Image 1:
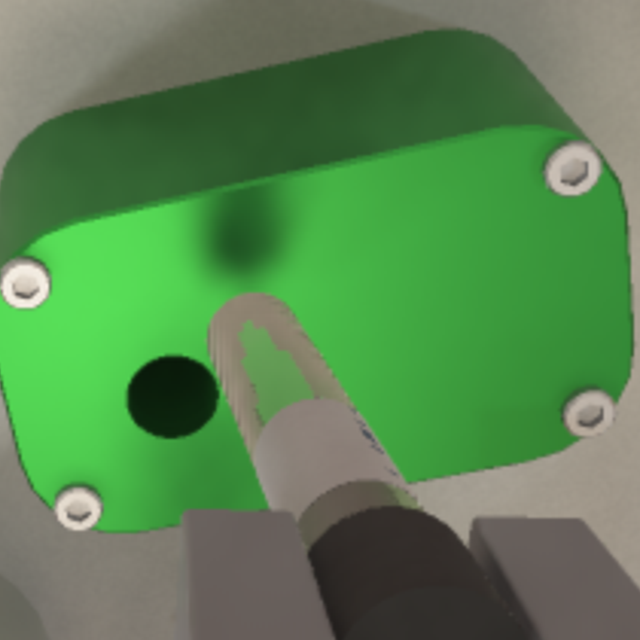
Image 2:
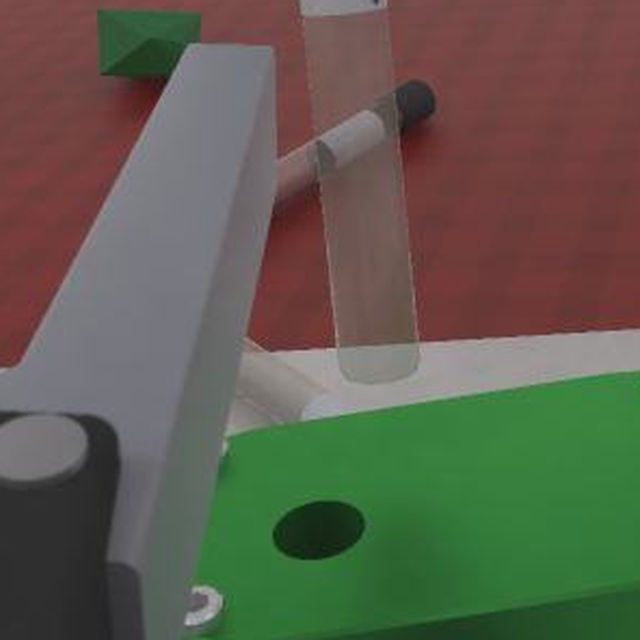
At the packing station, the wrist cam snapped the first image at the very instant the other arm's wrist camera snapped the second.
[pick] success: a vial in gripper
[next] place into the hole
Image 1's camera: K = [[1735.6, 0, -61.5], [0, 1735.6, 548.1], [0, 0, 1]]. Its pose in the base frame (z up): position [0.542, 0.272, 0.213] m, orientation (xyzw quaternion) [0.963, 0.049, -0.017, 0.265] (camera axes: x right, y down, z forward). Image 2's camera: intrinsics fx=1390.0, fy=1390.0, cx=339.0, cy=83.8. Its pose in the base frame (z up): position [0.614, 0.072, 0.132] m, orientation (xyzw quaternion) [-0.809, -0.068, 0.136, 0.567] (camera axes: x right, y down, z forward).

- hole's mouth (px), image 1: (172, 397)
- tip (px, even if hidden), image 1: (251, 335)
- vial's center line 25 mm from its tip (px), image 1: (286, 401)
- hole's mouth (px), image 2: (318, 529)
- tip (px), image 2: (380, 370)
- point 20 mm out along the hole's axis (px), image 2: (290, 368)
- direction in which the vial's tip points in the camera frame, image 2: [0.10, 0.98, 0.15]
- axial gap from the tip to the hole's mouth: 11.8 mm
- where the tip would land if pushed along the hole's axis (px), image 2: (394, 459)
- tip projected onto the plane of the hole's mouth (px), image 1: (241, 290)

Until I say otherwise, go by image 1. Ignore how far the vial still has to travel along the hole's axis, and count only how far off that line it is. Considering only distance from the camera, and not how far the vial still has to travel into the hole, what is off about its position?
It is too close to the camera

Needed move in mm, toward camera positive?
-10.8 mm

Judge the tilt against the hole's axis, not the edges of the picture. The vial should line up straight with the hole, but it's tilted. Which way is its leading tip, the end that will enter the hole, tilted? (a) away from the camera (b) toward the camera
a

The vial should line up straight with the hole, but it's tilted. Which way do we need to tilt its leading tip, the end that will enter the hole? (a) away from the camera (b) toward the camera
b

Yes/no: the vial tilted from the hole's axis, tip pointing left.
yes

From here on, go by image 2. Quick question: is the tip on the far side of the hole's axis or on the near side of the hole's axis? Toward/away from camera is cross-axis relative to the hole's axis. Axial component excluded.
far side

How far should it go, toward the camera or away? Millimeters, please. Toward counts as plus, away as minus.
+10.5 mm
